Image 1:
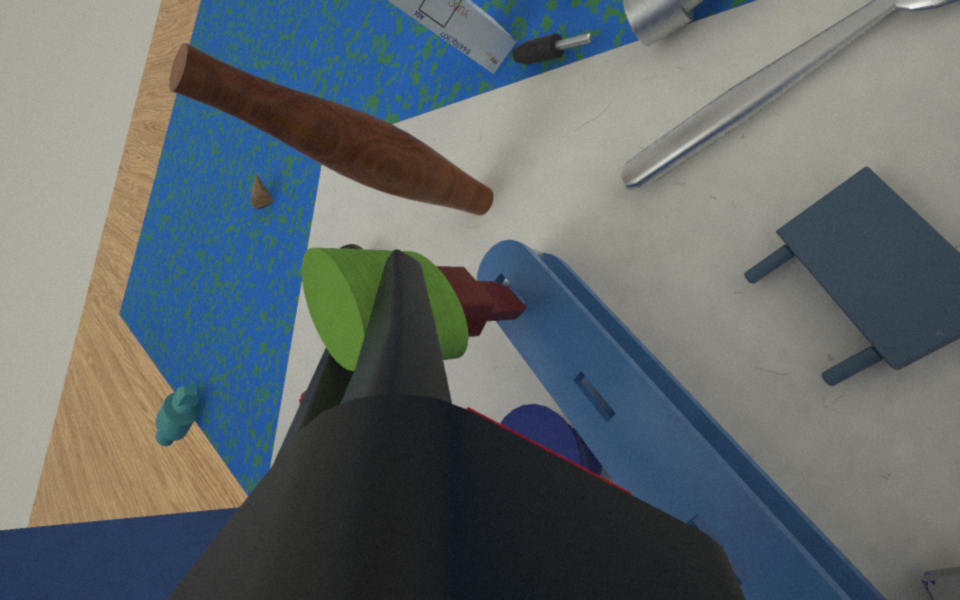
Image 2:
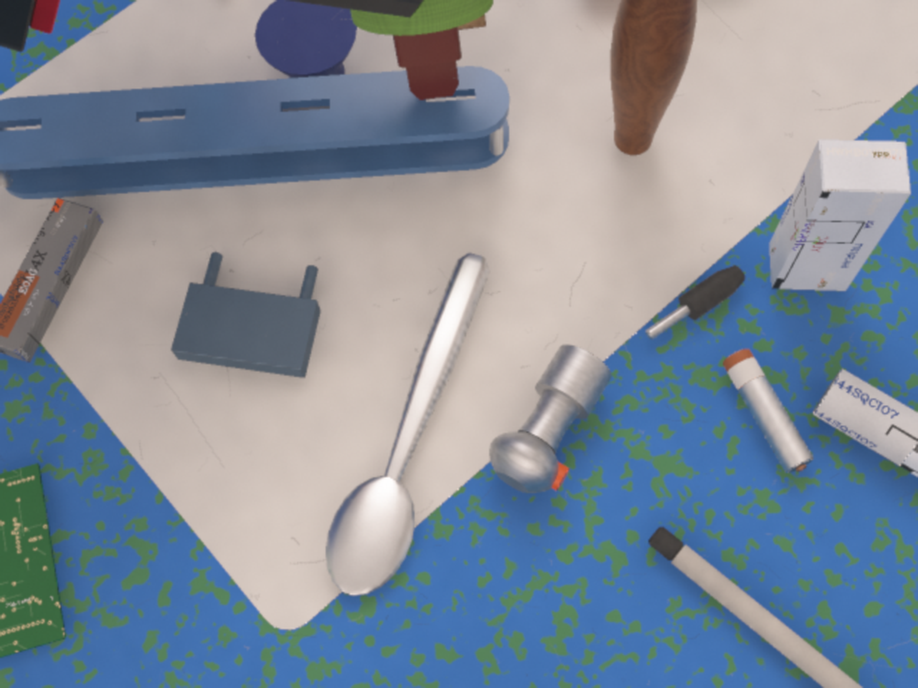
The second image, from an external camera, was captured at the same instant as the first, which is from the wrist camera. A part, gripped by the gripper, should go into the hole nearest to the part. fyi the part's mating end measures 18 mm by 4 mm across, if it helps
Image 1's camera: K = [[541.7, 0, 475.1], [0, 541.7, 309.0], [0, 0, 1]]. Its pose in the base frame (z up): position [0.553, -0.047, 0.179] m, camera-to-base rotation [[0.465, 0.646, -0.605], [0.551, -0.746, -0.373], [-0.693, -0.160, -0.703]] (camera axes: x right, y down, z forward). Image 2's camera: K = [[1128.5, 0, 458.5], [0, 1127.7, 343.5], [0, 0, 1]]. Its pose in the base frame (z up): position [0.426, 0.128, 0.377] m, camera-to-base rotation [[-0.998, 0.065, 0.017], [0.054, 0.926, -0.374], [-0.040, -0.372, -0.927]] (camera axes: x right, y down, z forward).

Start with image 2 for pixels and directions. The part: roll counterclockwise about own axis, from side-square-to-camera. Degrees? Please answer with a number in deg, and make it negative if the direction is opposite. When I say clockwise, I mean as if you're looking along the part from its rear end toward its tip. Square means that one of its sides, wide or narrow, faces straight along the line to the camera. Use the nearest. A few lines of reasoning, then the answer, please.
Across its tip, its midline runs from (419, 97) to (452, 93)
Square to the camera, that would run from (419, 98) to (452, 93)
So it's rolled about 2° clockwise
So: -2

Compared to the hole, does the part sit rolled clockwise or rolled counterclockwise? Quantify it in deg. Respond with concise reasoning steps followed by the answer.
Across its tip, its midline runs from (419, 97) to (452, 93)
Matched to the hole, that would run from (419, 97) to (452, 94)
So it's rolled about 2° counterclockwise
So: counterclockwise, 2°

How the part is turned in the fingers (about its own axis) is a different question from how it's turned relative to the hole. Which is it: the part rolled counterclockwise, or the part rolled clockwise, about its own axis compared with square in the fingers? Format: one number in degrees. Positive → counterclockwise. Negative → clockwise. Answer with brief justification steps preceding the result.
Across its tip, its midline runs from (419, 97) to (452, 93)
Square in the fingers, that would run from (419, 96) to (452, 95)
So it's rolled about 9° counterclockwise
So: 9

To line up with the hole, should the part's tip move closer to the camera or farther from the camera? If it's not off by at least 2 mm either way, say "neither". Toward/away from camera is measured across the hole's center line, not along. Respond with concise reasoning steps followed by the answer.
Image 2: tip at (435, 95), hole at (450, 95)
Image 1: tip at (515, 299), hole at (509, 291)
Let g be the gap along the axis, d the offset away from image 2's camera, and s the offset to the right in image 2
s ≈ -5.3 mm
In image 2 it looks 0.3 mm out along the axis: 0.56 g + 0.83 d + 0.01 s = 0.3
In image 1 it looks 2.3 mm across the axis (down is positive): 0.9 d - 0.44 s = 2.3
Solving: g = 0.7 mm, d = 0.0 mm
So: neither

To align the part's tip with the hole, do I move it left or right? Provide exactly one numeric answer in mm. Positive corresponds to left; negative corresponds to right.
-5.3

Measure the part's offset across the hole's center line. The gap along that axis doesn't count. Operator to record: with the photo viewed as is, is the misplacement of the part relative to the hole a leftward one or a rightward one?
Leftward

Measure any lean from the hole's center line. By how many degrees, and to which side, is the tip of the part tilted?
2° to the right

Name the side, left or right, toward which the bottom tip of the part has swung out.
right

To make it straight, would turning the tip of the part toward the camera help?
No
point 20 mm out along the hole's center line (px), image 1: (472, 281)
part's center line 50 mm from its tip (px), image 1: (400, 303)
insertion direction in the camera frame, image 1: [0.69, 0.16, 0.70]
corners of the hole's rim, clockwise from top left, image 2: (425, 92), (474, 88), (475, 98), (425, 102)
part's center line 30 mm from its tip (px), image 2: (426, 31)
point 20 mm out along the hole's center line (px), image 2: (447, 62)
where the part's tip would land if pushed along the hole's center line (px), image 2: (436, 96)
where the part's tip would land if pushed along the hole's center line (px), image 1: (517, 299)

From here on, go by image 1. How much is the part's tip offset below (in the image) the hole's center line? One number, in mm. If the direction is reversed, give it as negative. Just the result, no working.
2.3
